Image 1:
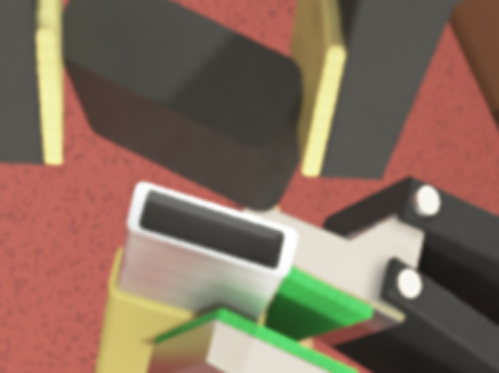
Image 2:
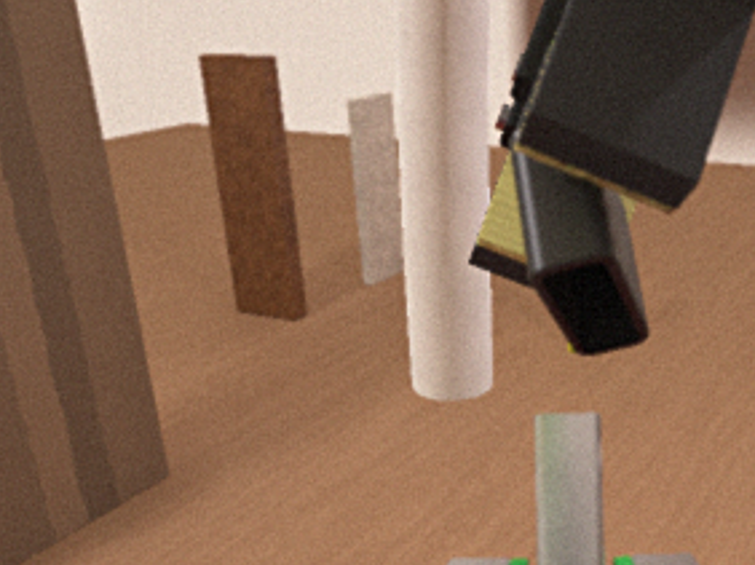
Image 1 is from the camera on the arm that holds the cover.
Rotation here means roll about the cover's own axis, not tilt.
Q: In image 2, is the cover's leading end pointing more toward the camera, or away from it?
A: toward

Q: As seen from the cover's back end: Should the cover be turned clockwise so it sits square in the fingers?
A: no
